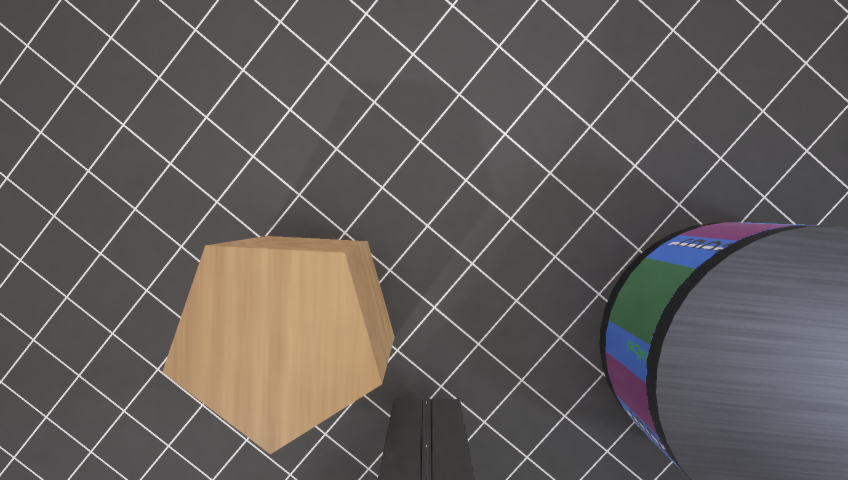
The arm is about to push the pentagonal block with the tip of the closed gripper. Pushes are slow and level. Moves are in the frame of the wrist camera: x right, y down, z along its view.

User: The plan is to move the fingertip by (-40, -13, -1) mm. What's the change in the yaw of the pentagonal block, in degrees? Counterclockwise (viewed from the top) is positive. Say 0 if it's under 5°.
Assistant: -30
